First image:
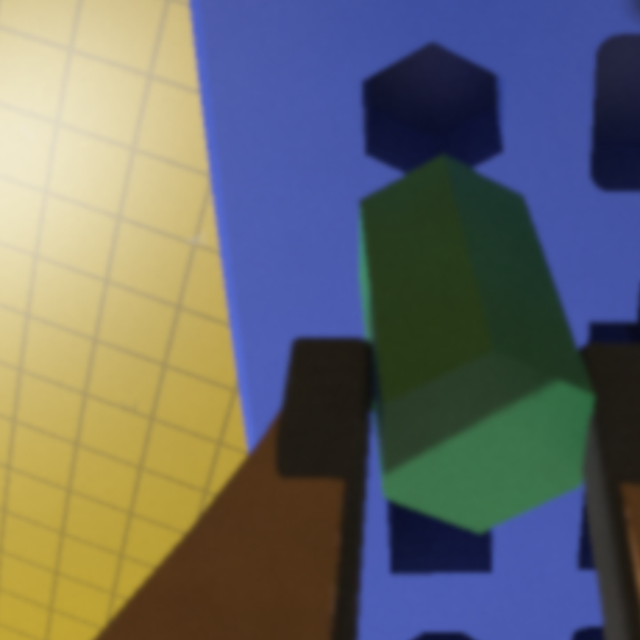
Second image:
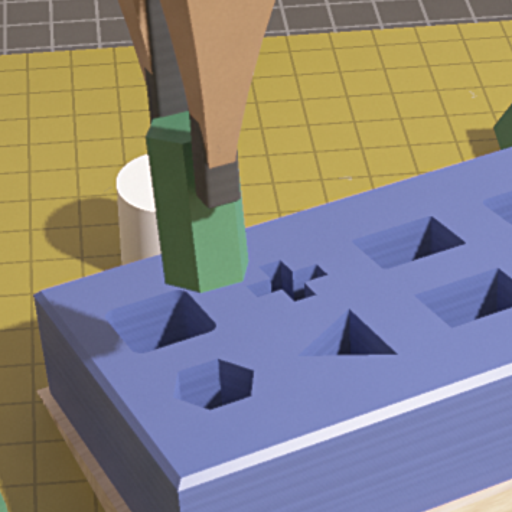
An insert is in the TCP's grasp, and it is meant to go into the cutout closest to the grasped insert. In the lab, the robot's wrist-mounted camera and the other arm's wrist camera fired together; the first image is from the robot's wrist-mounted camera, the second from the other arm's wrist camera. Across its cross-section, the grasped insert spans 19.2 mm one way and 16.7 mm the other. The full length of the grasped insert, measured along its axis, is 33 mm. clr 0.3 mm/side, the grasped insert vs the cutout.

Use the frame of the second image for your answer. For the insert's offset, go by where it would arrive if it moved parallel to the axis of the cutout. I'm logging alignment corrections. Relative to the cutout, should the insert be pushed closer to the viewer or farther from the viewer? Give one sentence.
It should be pushed closer to the viewer.
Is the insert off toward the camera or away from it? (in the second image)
away
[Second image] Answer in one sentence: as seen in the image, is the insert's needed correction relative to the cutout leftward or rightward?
Its needed correction is leftward.
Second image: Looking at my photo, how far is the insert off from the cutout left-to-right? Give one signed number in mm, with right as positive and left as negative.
+0.7 mm
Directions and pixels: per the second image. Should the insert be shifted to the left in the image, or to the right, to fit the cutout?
It should be shifted to the left.
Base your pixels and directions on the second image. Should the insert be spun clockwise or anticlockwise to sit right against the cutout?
anticlockwise
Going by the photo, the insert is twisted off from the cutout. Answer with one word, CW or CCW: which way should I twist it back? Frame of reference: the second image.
CCW
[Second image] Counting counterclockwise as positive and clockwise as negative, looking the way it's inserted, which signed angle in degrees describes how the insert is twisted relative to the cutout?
-3°
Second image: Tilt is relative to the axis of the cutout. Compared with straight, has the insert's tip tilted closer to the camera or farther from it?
Closer to the camera.
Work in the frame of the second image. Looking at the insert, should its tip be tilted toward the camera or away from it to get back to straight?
away
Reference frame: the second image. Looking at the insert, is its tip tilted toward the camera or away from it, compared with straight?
toward
